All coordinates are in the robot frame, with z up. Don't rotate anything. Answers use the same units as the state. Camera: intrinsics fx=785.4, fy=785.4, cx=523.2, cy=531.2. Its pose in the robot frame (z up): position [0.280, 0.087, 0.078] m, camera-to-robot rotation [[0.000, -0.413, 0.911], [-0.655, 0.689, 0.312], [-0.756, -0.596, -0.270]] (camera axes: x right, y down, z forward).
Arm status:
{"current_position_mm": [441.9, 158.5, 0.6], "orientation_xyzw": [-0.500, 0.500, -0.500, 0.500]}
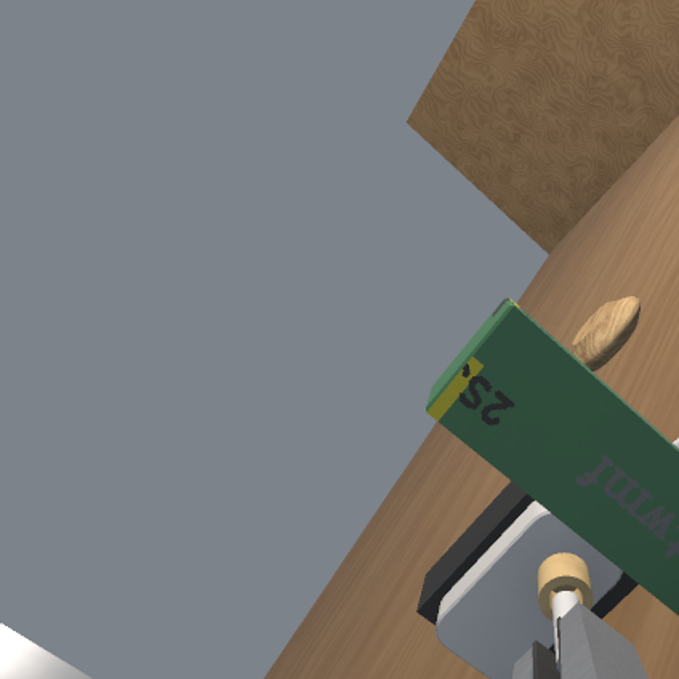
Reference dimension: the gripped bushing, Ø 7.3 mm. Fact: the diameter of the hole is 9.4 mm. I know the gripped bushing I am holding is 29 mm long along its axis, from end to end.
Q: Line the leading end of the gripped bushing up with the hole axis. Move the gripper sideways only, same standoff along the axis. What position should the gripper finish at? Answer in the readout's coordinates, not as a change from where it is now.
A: [441.9, 158.4, 0.6]
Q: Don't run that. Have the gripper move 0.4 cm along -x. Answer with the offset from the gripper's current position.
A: [-4.0, 0.0, 0.0]
